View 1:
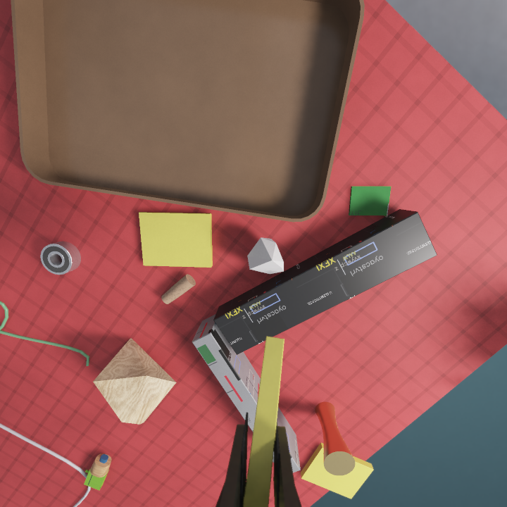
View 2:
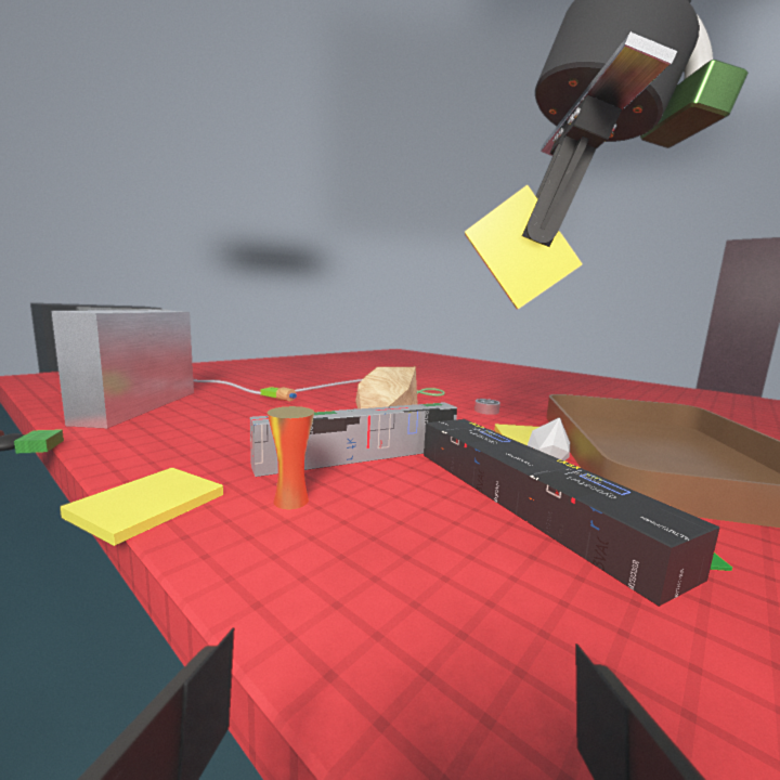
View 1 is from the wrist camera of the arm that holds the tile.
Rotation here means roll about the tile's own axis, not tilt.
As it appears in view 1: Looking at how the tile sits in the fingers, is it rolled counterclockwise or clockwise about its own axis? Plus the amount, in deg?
clockwise, 7 degrees

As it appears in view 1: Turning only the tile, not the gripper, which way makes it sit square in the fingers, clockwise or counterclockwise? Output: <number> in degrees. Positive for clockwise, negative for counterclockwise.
-7
